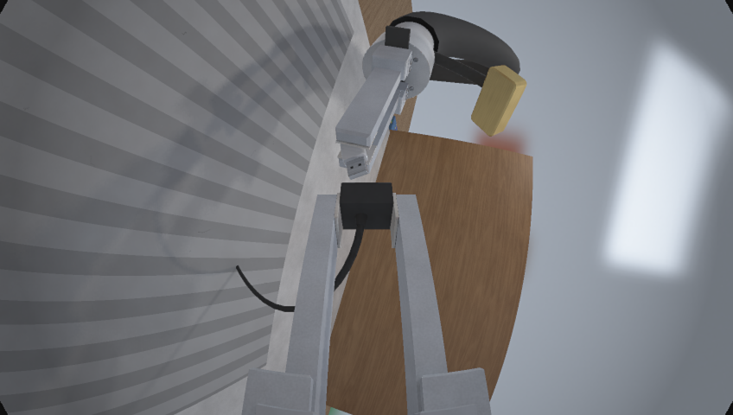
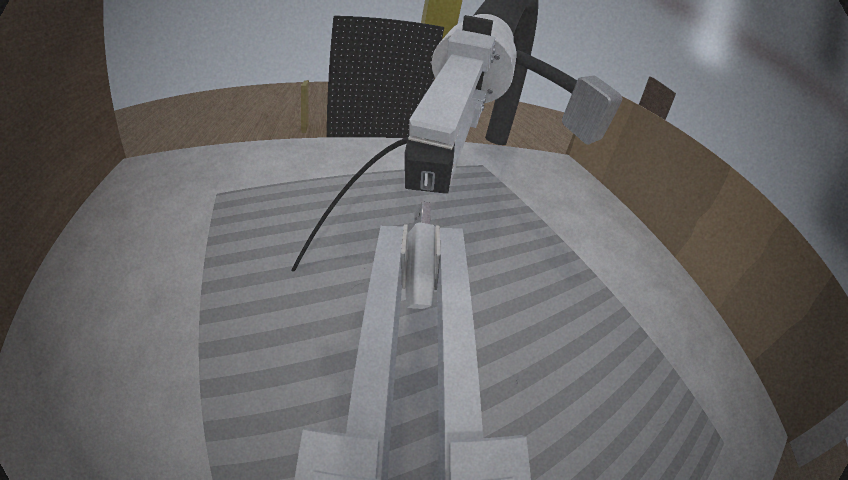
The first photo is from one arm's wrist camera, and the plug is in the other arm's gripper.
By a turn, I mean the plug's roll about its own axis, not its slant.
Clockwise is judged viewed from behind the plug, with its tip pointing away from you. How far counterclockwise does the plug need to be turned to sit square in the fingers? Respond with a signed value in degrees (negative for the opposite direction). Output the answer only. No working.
18.6

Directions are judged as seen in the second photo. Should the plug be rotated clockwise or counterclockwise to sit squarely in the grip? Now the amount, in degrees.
counterclockwise, 18.6°

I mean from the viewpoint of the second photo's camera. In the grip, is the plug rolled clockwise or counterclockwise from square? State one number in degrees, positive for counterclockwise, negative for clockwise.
-18.6

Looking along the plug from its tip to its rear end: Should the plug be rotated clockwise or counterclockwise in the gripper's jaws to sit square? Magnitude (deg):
clockwise, 18.6°
